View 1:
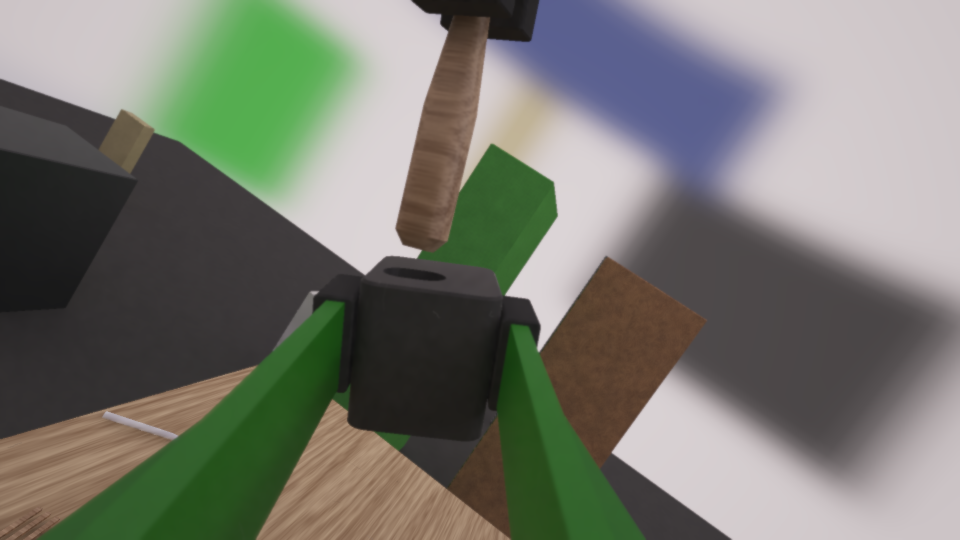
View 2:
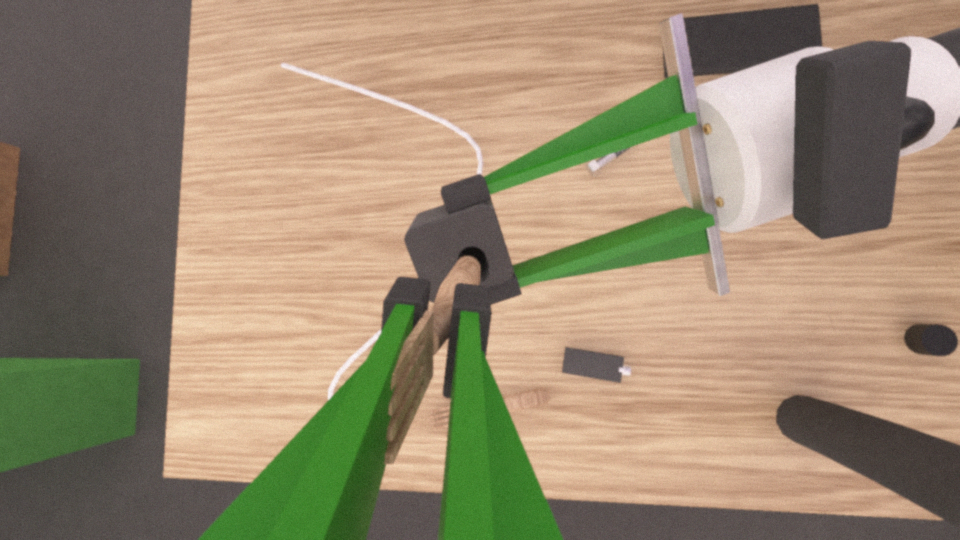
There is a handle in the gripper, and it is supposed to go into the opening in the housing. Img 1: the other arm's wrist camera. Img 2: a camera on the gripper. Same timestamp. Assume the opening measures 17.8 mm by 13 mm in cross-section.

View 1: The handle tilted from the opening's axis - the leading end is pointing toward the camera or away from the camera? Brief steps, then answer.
If it were straight, the handle would be seen about 81° from end-on
It's seen about 87° from end-on
Its tail end leans 87 - 81 = 6° away from the camera, so its leading end points toward the camera
=> toward
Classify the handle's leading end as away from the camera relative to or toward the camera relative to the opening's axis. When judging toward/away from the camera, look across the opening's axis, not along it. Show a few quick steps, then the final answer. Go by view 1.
View 1: leading end at [417, 248], opening at [414, 274]
View 2: leading end at [469, 271], opening at [473, 265]
Let g be the gap along the axis, d the offset away from view 1's camera, and s the offset to the right in view 1
s ≈ 0.1 mm
In view 1 it looks 7.3 mm out along the axis: 0.98 g + 0.21 d = 7.3
In view 2 it looks -2.2 mm across the axis (right is positive): -0.93 d - 0.36 s = -2.2
Solving: g = 7.0 mm, d = 2.3 mm
=> away
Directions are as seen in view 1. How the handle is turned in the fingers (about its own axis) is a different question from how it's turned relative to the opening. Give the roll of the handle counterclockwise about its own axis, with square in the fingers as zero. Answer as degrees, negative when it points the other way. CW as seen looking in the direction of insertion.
5
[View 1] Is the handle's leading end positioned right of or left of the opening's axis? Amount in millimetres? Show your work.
Leading end at [417, 248], opening at [414, 274]
Gap along the axis ≈ 6.9 mm
Pushed straight in, it lands at [415, 272]
Its miss has a component of 0.2 px right
Scale that way ≈ 3.56 px/mm
Offset = 0.2 / 3.56 = 0.1 mm
=> 0.1 mm right
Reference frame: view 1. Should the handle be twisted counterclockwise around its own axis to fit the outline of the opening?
yes
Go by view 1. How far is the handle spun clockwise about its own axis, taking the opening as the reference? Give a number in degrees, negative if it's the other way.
20
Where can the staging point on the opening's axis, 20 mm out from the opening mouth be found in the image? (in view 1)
[423, 202]
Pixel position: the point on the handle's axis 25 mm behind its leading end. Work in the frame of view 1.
[438, 161]
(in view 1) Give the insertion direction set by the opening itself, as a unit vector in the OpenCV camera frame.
[-0.14, 0.97, 0.18]
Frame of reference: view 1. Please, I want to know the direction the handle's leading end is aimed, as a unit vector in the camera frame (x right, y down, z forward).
[-0.24, 0.97, 0.07]
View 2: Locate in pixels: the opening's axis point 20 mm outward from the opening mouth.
[474, 279]
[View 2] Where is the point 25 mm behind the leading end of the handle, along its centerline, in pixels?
[460, 287]
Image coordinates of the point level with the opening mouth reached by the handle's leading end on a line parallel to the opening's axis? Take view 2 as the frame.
[468, 267]
